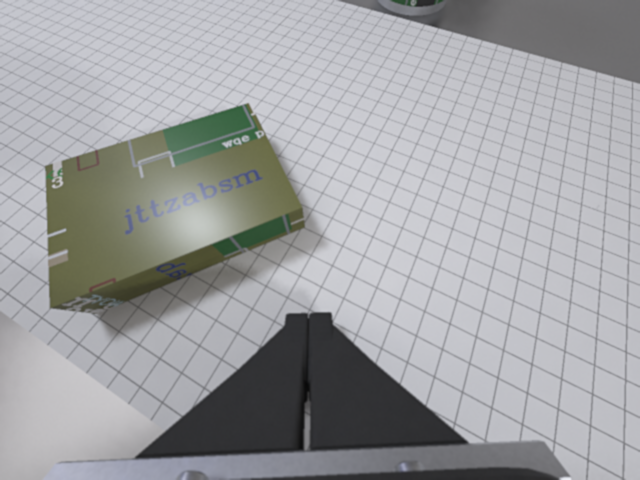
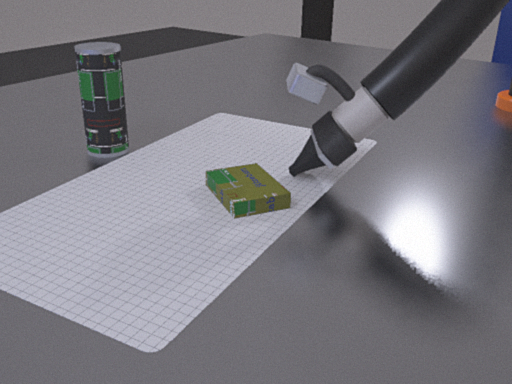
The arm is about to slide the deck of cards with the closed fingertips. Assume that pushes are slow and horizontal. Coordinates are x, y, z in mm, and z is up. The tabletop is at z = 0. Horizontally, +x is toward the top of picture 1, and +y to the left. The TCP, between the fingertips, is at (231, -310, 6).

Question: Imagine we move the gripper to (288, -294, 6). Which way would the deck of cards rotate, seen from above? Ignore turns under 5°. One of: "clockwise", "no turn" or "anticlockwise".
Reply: anticlockwise

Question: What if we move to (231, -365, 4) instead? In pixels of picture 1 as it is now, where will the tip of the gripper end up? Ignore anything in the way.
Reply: (457, 322)
